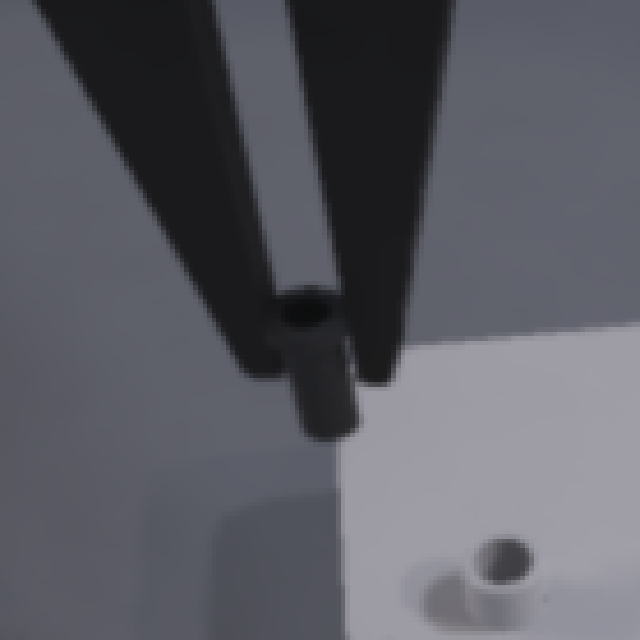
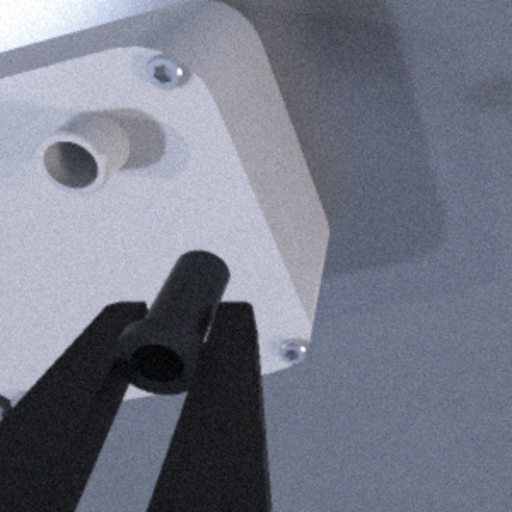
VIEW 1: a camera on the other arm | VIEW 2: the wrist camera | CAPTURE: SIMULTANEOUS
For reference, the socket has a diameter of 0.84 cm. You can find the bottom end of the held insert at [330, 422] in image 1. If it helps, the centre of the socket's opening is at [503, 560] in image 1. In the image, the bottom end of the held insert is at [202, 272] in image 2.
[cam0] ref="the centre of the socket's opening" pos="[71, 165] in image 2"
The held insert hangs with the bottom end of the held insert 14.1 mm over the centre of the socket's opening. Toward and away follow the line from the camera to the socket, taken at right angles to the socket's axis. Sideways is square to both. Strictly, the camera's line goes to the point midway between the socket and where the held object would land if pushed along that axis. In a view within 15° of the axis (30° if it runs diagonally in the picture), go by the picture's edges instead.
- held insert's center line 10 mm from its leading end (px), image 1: [316, 361]
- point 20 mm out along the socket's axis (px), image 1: [491, 453]
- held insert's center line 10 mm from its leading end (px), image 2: [178, 320]
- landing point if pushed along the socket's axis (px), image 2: [227, 219]
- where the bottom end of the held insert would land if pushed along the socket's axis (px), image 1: [349, 496]
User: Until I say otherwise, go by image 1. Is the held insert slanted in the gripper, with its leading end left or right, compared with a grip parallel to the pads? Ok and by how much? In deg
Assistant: 1° left
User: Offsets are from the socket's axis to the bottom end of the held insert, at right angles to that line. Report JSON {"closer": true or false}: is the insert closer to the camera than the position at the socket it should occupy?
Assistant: {"closer": false}
